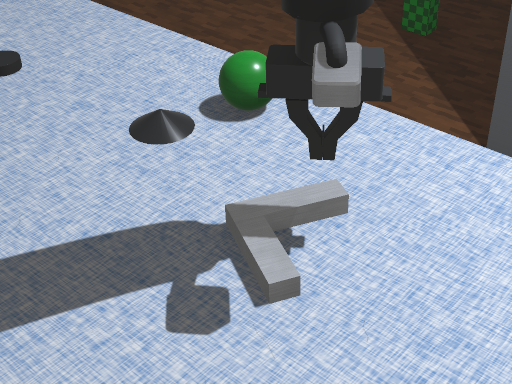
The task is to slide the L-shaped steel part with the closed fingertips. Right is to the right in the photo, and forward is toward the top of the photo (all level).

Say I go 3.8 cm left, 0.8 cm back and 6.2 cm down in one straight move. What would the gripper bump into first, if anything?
The L-shaped steel part
